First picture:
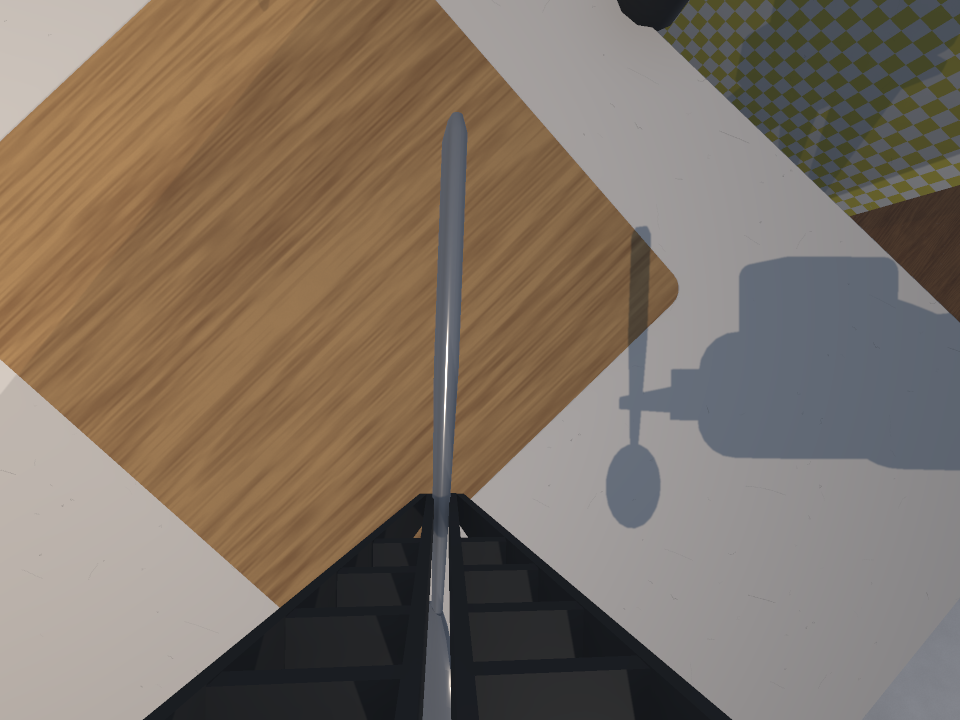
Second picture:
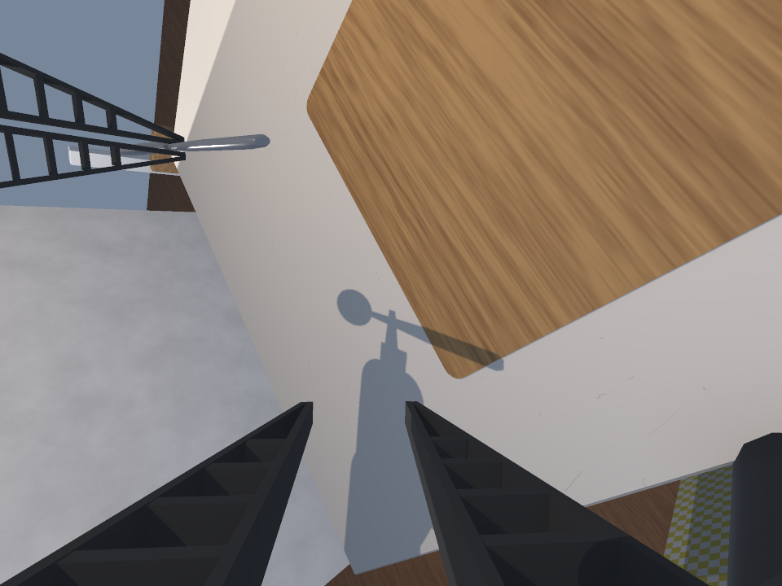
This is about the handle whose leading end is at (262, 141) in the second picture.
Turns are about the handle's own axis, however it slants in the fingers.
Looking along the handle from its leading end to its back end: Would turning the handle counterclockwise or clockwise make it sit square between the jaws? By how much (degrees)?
Clockwise, 16.9°
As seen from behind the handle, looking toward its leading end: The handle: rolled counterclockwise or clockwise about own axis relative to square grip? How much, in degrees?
Clockwise, 16.9°
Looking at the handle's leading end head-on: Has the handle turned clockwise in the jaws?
No
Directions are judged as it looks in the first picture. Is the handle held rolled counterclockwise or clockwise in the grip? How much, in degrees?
Clockwise, 16.9°
